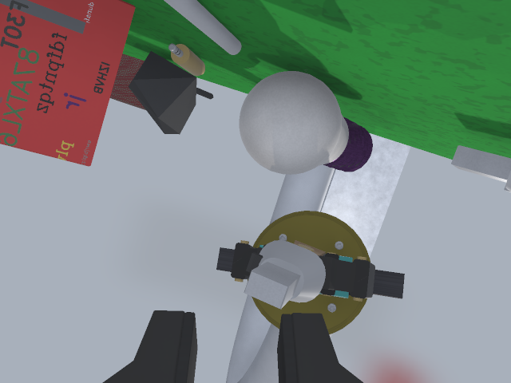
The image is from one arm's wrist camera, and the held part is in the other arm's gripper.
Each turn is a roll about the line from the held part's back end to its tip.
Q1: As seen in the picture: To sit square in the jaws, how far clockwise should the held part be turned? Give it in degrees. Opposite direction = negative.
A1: -14
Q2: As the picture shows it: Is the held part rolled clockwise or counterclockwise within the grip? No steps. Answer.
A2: clockwise
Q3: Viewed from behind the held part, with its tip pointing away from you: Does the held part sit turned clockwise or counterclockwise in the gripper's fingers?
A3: counterclockwise
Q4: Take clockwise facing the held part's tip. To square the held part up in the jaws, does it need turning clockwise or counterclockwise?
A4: counterclockwise
